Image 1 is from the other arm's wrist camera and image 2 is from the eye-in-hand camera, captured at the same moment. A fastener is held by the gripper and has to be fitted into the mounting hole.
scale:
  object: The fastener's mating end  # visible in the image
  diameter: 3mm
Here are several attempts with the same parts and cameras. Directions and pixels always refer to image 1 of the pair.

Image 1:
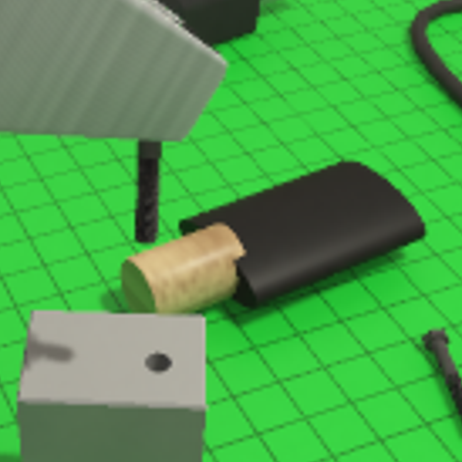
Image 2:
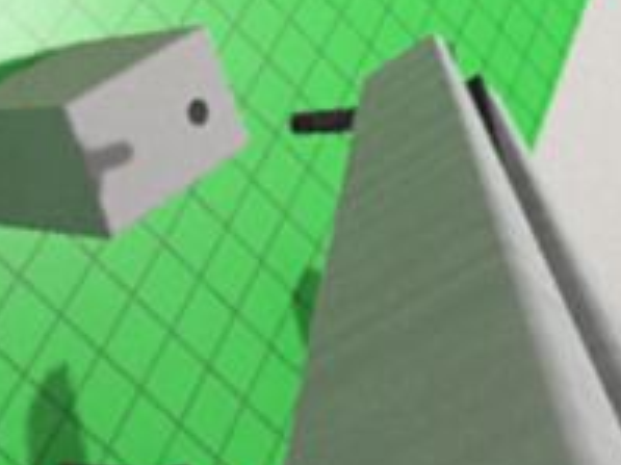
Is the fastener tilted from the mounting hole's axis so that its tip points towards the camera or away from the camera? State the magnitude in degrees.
Towards, 1.6 degrees

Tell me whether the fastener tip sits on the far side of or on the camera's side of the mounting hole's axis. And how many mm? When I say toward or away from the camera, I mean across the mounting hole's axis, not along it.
Camera's side, 1.0 mm

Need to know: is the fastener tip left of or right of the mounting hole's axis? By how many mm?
Left, 2.1 mm

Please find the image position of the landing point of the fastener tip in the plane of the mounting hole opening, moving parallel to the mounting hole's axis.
(143, 367)

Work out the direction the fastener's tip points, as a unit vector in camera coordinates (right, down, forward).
[0.00, 0.75, 0.66]

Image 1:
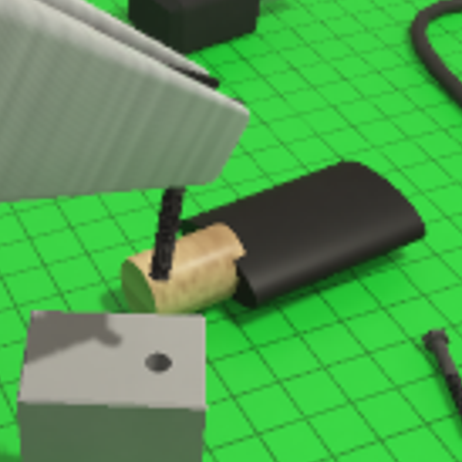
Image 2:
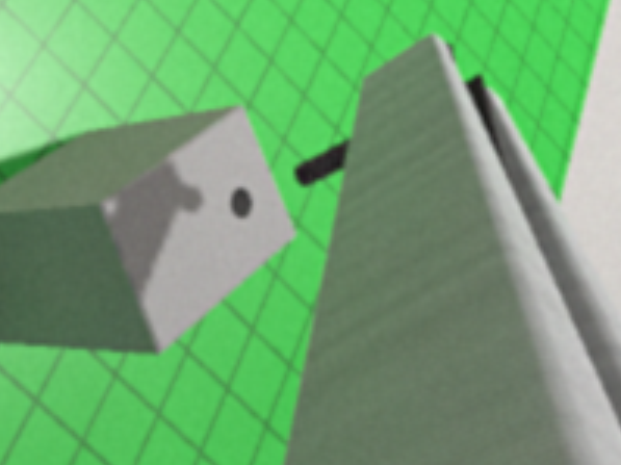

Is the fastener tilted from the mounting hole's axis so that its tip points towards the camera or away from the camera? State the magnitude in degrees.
Towards, 12.0 degrees

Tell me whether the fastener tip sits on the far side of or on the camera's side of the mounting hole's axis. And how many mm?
Far side, 2.9 mm

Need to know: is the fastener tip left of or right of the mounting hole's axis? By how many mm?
Left, 0.3 mm

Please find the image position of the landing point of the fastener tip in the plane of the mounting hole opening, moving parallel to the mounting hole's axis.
(156, 348)

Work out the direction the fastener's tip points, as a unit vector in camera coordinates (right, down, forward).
[-0.12, 0.85, 0.51]

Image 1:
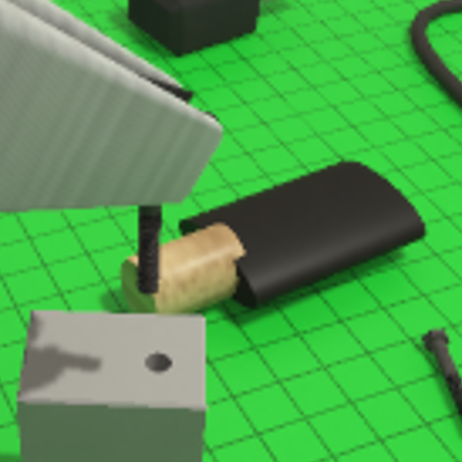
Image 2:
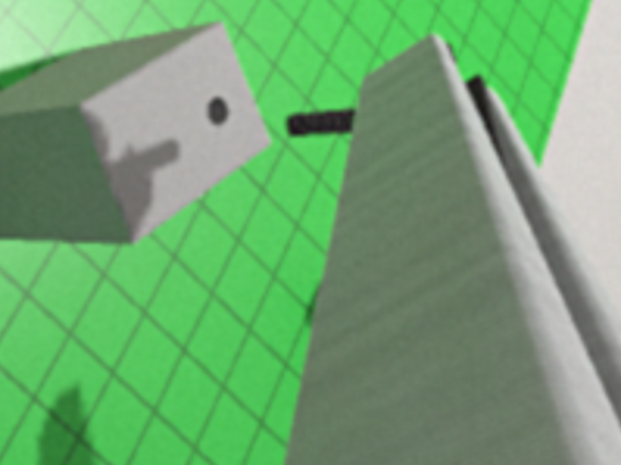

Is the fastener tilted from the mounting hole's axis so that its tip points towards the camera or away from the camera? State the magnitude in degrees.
0.0 degrees

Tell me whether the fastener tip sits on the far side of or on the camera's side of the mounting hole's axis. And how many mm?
Camera's side, 2.1 mm

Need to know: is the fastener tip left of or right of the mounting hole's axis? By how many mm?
Left, 1.7 mm

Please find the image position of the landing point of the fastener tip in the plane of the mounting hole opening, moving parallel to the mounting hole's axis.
(146, 372)

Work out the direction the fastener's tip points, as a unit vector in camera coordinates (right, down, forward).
[0.01, 0.73, 0.68]

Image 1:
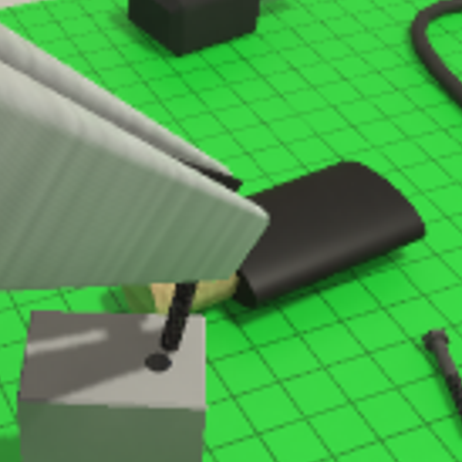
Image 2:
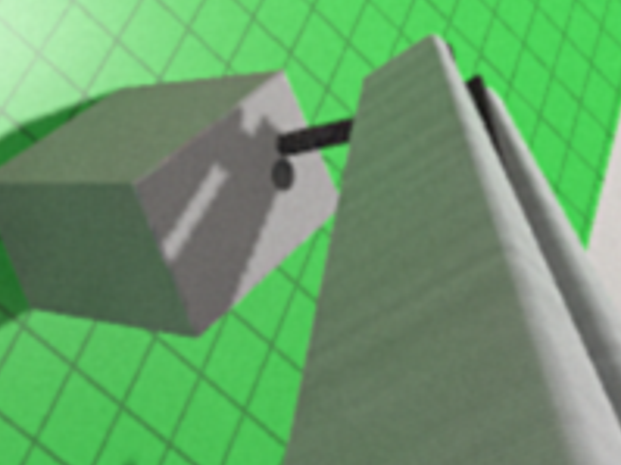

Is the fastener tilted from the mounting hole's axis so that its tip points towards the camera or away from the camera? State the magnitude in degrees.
Towards, 3.0 degrees

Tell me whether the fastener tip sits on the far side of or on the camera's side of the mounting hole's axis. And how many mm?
Far side, 3.1 mm

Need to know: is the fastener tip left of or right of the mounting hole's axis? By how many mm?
Right, 1.5 mm

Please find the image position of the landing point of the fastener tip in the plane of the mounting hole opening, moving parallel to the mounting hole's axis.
(168, 348)

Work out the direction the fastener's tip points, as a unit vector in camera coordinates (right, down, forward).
[-0.17, 0.75, 0.64]
